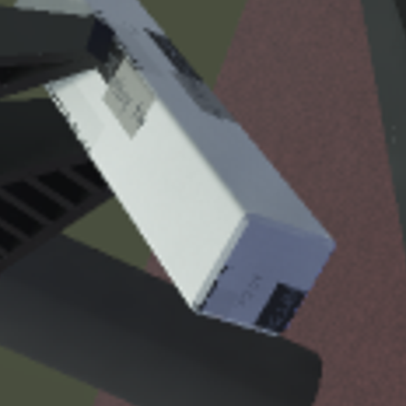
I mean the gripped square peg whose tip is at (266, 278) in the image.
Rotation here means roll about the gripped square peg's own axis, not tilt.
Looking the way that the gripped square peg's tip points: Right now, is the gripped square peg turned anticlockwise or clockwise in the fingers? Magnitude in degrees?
Clockwise, 15°
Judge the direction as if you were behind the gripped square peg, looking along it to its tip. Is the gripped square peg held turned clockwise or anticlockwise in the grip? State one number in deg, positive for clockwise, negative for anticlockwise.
15
